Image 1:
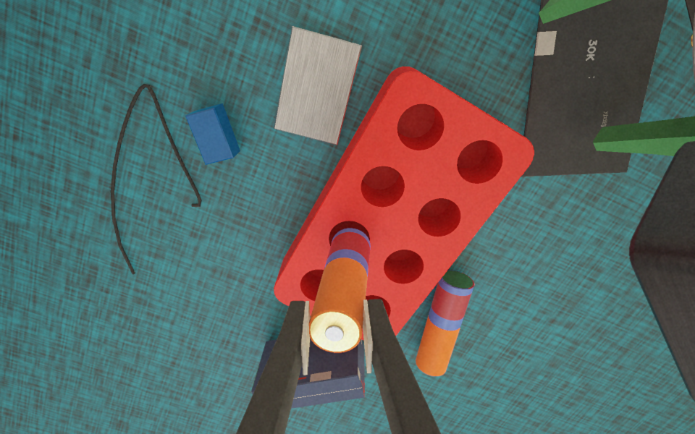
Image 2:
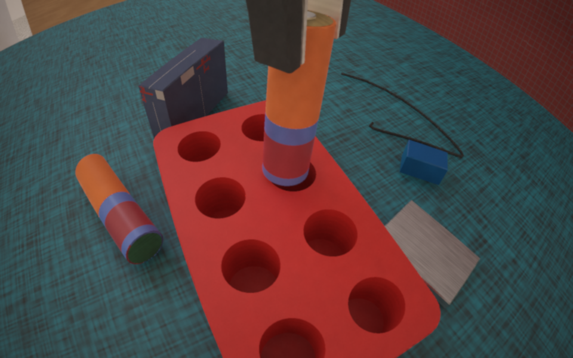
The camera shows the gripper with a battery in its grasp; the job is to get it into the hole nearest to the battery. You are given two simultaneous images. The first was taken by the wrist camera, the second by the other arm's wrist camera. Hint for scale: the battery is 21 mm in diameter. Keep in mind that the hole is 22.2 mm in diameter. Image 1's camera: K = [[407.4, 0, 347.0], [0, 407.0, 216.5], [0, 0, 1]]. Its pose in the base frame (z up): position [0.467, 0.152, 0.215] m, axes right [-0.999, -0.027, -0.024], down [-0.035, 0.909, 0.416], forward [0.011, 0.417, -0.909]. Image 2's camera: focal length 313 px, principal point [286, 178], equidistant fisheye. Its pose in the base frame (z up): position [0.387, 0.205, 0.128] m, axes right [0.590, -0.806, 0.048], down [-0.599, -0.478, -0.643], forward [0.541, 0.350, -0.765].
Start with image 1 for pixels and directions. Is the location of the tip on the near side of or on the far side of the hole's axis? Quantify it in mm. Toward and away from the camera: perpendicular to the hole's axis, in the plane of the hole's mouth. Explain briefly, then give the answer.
Image 1: tip at [351, 245], hole at [349, 239]
Image 2: tip at [285, 169], hole at [292, 172]
Let g be the gap along the axis, d the offset away from image 1's camera, and s the offset to the right in image 1
s ≈ 1.1 mm
In image 1 it looks 3.2 mm out along the axis: 0.47 g + 0.88 d = 3.2
In image 2 it looks 1.1 mm out along the axis: 0.66 g + 0.39 d - 0.64 s = 1.1
Solving: g = 0.9 mm, d = 3.2 mm
So: 3.2 mm to the far side
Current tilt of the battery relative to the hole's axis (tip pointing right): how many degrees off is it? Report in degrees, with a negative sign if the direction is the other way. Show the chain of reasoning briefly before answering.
Tip at [351, 245]
50 mm back along its center line: [340, 300]
If it were straight, that would be at [349, 301]
The difference has a component of 8.6 px left
At about 2.34 px/mm, that's 8.6 / 2.34 = 3.7 mm
Its back end leans asin(3.7 / 50) = 4° that way, so its tip points right
So: +4
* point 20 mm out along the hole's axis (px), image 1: [348, 258]
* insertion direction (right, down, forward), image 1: [0.02, -0.42, 0.91]
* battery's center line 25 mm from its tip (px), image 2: [290, 125]
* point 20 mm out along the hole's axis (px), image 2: [295, 140]
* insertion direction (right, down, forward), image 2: [-0.05, 0.64, 0.76]
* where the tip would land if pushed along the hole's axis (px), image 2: [285, 170]
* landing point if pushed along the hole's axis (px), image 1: [351, 244]
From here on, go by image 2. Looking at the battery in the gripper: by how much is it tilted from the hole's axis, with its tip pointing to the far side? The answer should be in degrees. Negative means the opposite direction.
-4
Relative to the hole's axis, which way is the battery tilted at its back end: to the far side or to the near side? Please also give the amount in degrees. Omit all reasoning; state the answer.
4° to the far side
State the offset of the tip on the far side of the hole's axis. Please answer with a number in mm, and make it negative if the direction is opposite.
+0.8
